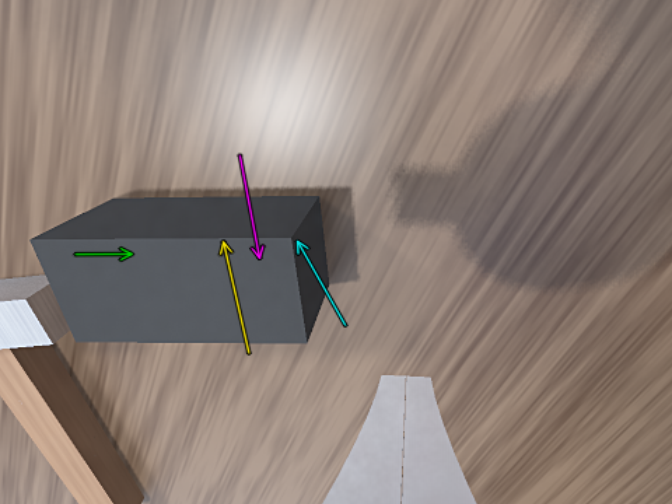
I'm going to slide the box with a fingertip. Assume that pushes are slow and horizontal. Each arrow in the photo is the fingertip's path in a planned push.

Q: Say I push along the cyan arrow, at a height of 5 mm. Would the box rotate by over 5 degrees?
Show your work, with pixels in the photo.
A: The push goes from (345, 325) to (297, 241).
In the photo, it goes mostly up.
The center of mass is at (203, 265). Projected to the push's height, it's at (220, 247).
The push's line passes right of the center of mass.
Pushing up, right of the center of mass, turns it counterclockwise.
Answer: Yes.
